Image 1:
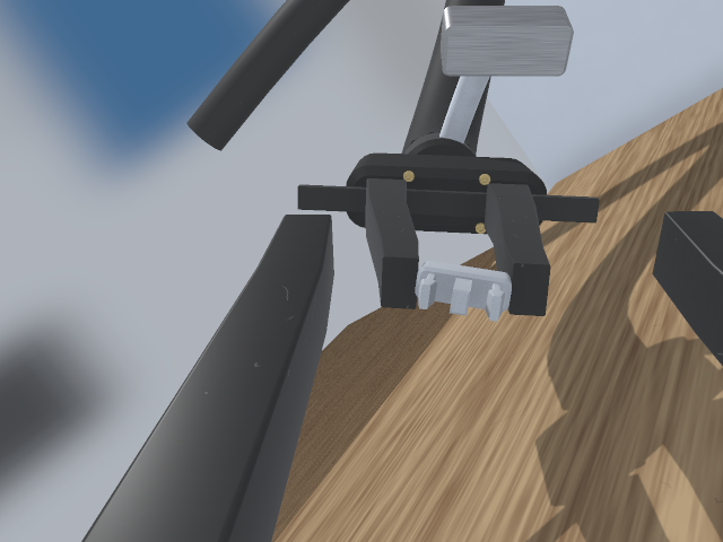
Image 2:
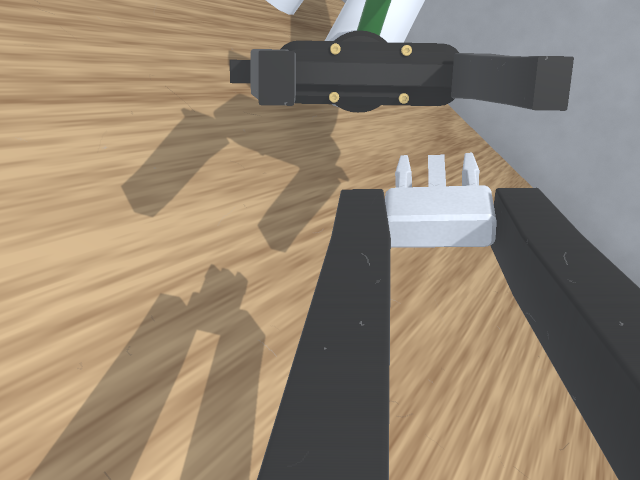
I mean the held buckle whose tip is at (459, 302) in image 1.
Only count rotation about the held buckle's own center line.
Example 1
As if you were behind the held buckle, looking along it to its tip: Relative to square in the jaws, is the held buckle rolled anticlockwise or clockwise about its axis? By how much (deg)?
5 deg anticlockwise

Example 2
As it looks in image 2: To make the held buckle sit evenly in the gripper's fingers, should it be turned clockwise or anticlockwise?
clockwise
